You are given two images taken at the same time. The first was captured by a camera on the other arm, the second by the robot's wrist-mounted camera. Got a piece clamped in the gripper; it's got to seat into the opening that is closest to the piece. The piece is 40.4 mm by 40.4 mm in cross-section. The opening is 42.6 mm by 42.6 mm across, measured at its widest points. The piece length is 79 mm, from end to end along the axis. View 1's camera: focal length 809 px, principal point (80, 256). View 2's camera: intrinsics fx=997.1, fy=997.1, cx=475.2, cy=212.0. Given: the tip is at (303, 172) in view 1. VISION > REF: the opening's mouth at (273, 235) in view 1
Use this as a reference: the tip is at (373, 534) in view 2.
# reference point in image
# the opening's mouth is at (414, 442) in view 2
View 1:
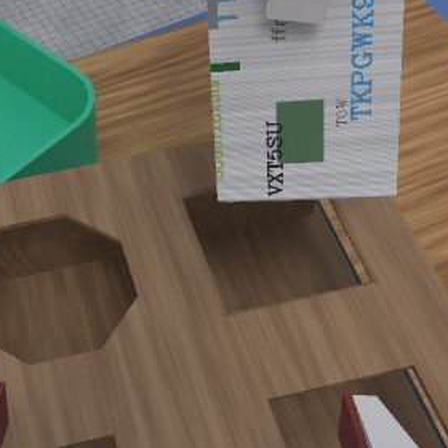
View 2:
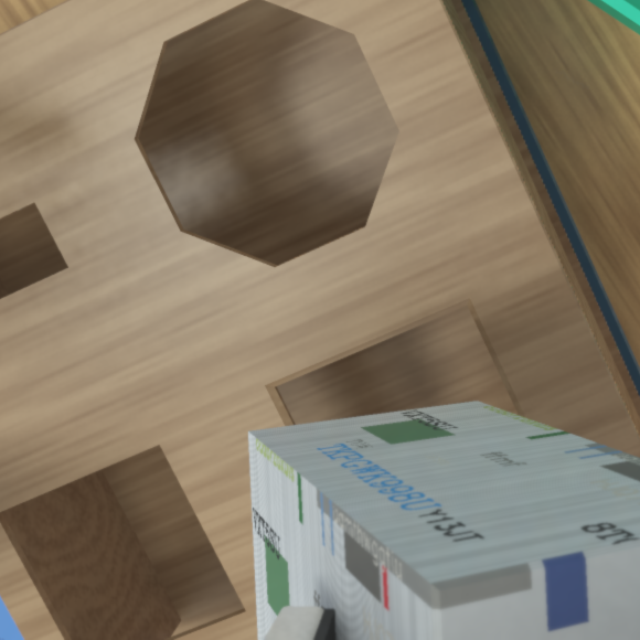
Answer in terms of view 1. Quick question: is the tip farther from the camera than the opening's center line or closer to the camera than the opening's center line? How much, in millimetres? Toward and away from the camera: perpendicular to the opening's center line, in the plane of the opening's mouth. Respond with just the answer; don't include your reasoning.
2 mm closer
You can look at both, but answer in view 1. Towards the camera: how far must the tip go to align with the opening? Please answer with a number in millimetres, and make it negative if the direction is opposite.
-2
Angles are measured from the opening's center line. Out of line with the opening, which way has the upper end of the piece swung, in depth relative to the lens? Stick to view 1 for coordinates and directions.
Away from the lens
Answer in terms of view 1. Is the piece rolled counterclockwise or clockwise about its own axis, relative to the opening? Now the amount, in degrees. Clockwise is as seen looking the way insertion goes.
24° clockwise
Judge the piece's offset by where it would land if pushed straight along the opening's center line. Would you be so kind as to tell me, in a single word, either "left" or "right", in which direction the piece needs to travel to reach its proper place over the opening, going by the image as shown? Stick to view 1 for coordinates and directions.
left
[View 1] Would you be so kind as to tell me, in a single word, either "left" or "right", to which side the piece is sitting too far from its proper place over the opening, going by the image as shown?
right
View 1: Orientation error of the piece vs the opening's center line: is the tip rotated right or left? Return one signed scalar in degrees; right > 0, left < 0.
+14
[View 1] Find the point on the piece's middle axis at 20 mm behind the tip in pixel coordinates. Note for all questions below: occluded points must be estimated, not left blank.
(302, 96)
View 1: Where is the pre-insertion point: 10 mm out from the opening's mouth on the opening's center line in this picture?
(279, 214)
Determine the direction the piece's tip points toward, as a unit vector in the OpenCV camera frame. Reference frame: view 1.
[0.12, 0.91, 0.40]
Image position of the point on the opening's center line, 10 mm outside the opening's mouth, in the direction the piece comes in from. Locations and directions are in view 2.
(406, 463)
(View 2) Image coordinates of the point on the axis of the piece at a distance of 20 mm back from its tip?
(415, 569)
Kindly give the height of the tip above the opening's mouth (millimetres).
31
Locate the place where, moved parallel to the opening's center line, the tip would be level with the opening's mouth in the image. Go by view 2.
(401, 458)
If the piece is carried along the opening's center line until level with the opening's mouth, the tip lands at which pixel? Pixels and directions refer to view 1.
(284, 244)
